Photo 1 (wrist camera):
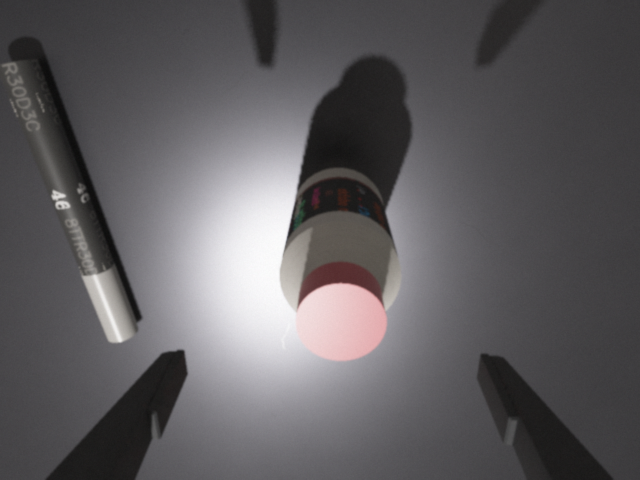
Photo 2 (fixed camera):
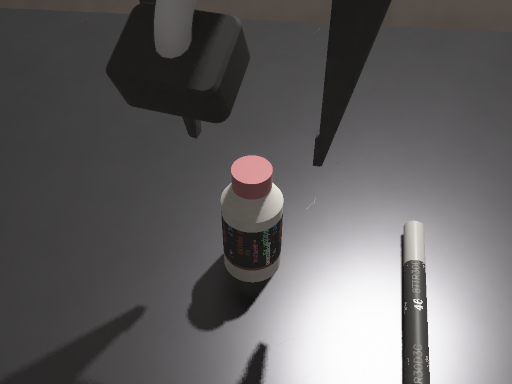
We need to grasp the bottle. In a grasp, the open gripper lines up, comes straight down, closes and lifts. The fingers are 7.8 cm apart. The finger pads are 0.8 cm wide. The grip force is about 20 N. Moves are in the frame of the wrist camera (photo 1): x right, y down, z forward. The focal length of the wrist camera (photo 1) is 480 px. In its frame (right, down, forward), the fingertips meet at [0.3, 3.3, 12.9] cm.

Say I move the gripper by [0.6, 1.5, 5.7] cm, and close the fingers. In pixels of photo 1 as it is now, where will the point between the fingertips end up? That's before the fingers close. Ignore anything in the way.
[343, 362]

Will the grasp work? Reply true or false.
false
